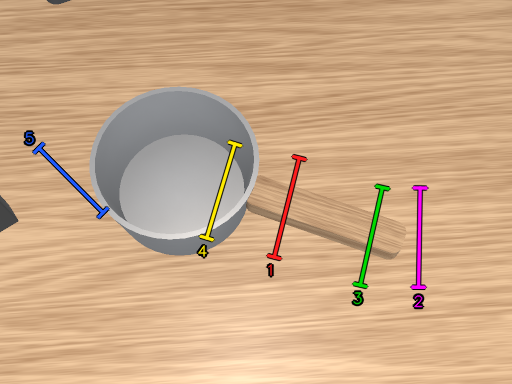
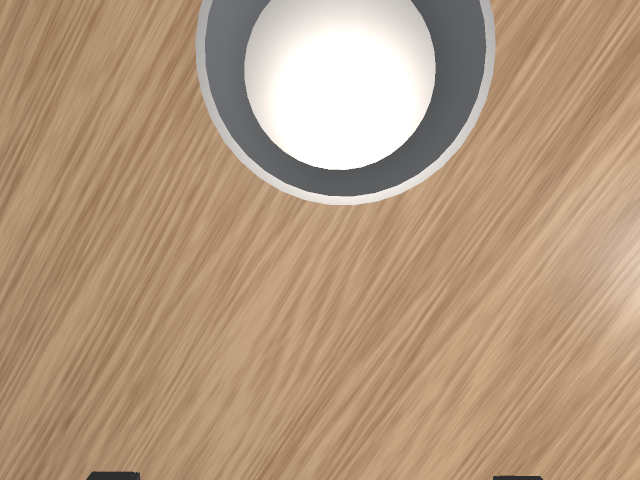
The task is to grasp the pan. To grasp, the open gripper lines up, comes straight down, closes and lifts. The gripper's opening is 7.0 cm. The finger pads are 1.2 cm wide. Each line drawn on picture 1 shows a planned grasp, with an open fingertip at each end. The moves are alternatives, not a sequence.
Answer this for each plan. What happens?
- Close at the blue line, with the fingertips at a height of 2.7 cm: A finger hits the pan on the way in.
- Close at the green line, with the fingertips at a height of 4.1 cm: It swings in the fingers, since they grip too far from its center of mass.
